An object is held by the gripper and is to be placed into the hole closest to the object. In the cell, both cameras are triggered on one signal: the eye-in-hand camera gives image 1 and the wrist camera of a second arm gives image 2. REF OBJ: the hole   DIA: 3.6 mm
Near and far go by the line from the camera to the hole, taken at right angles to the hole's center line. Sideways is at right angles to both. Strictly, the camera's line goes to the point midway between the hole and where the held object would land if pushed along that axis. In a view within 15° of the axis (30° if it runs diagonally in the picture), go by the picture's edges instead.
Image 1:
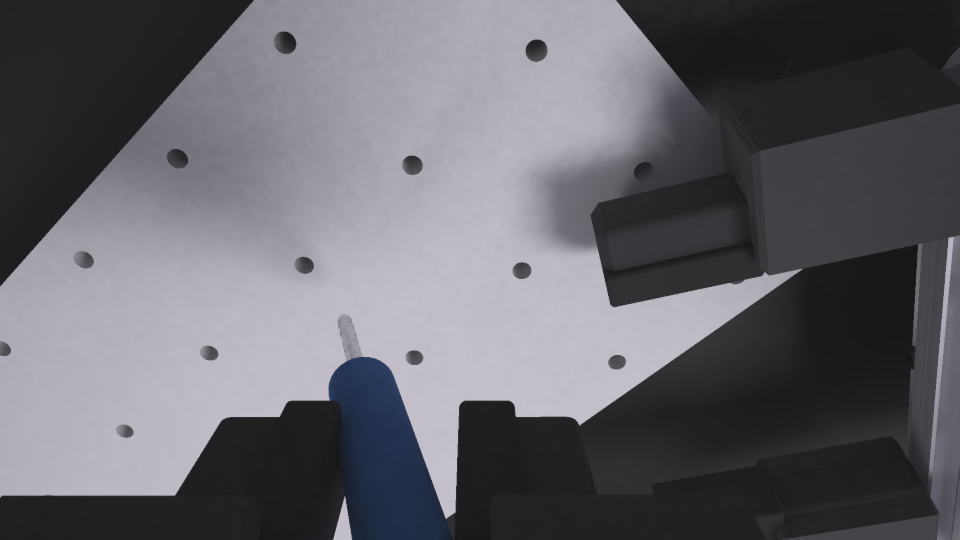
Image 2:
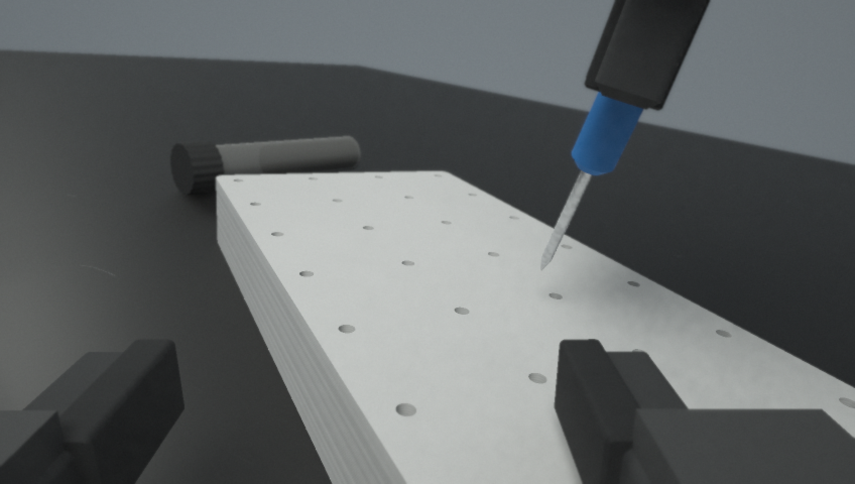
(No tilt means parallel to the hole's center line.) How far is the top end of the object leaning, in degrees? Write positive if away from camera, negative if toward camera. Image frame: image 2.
-14°

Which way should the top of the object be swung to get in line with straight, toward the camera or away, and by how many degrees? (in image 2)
Away from the camera, 14°

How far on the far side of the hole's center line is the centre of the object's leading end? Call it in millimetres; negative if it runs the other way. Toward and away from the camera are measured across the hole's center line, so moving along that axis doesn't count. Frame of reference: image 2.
-8.3

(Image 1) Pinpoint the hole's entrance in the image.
[304, 265]

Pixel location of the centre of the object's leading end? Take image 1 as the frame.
[343, 314]

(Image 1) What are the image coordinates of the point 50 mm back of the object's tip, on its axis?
[379, 454]

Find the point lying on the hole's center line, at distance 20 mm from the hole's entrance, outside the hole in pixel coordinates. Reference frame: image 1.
[280, 322]

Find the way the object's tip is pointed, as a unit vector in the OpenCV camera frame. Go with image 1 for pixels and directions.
[-0.25, -0.28, 0.93]

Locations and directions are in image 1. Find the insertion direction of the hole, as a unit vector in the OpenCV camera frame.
[-0.01, -0.47, 0.88]

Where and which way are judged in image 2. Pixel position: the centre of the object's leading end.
[540, 270]

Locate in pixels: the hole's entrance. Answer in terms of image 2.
[555, 296]

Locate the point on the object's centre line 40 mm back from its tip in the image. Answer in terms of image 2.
[610, 123]

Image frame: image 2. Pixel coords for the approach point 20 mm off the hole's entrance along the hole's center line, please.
[571, 223]

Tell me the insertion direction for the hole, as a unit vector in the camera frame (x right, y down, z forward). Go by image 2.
[-0.11, 0.93, 0.35]

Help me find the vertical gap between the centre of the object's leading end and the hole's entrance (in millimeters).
9.5 mm

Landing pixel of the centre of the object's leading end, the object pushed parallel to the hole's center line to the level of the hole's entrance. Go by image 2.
[534, 305]

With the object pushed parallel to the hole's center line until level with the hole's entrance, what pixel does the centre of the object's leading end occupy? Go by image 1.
[350, 288]

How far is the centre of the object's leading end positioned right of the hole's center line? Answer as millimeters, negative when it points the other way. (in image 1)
9.5

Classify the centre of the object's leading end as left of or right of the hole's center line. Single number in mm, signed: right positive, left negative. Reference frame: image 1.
9.5

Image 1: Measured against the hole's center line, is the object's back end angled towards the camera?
yes

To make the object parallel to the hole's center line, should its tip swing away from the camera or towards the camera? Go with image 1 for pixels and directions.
towards
